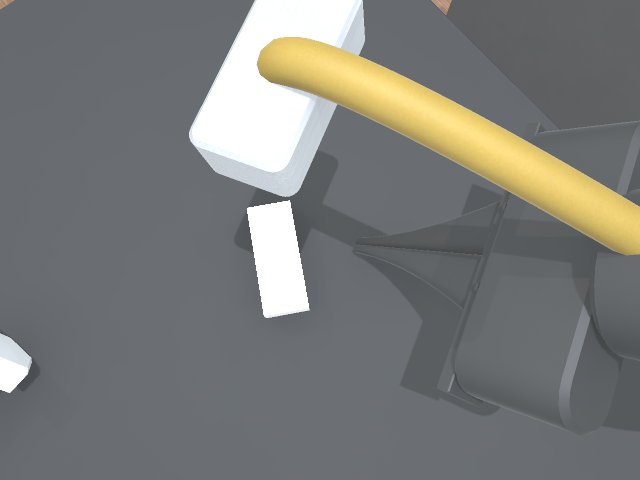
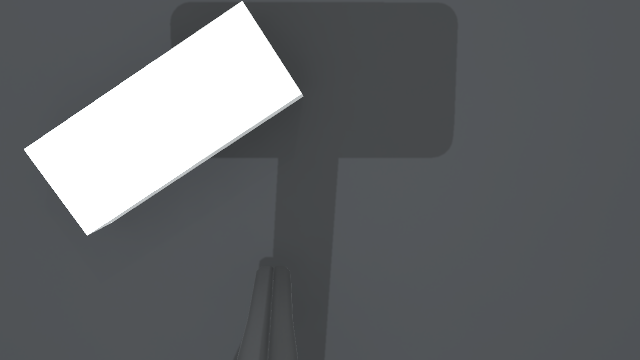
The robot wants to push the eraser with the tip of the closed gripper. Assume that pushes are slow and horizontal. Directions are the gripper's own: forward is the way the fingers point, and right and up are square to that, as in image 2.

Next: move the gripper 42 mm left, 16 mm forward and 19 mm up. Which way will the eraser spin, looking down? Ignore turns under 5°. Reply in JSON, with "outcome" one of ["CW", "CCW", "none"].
{"outcome": "CW"}
